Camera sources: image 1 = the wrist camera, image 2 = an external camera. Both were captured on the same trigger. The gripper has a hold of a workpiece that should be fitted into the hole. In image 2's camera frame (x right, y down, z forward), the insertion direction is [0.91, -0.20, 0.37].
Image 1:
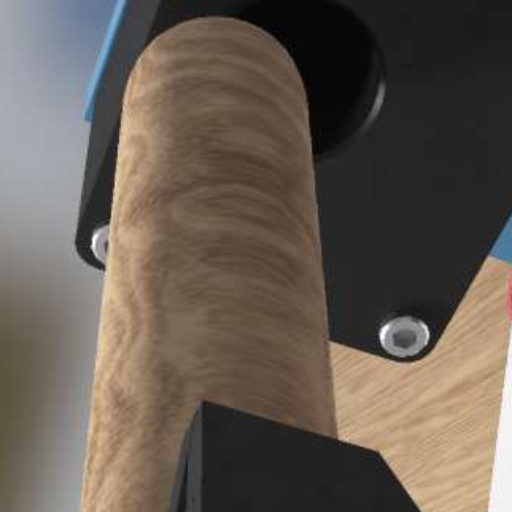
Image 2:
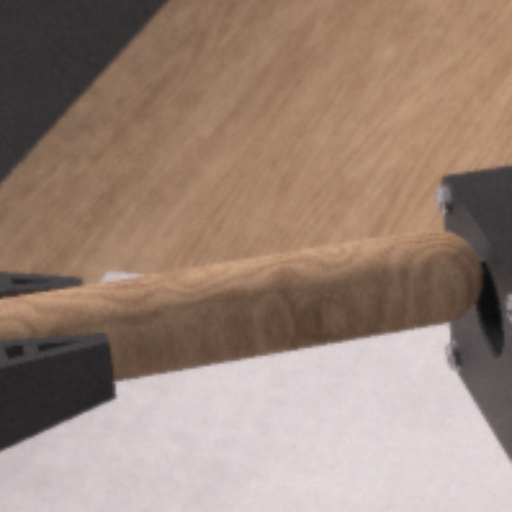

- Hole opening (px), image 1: [292, 83]
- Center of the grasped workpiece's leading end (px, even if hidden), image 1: [215, 71]
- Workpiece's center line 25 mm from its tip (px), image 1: [214, 174]
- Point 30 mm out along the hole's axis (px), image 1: [302, 209]
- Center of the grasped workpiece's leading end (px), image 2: [479, 269]
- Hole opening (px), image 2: [488, 308]
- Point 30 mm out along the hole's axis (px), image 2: [359, 330]
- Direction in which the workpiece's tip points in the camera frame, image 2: [0.91, -0.20, 0.37]
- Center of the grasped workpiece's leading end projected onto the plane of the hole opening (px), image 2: [484, 268]
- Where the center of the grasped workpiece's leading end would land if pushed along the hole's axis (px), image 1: [215, 67]
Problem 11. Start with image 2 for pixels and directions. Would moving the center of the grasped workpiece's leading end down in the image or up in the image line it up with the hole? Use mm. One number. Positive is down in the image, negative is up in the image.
9
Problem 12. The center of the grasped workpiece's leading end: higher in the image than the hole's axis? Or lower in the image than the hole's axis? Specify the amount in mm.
9 mm higher
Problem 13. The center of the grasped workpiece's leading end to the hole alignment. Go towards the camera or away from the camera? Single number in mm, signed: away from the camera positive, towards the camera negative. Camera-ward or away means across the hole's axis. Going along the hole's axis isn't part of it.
4
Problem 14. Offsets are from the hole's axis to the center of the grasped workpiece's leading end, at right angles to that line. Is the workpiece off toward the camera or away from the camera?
toward the camera
